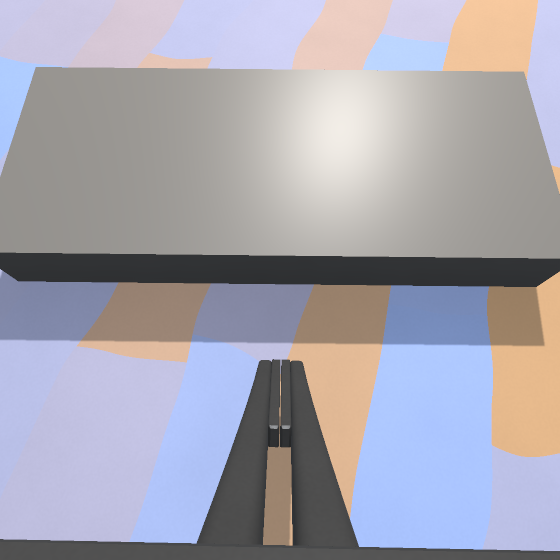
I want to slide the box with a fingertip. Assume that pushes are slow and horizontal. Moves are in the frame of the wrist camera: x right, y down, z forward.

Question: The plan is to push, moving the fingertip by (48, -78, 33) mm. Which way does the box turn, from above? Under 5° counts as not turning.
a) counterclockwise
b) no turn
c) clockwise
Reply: a
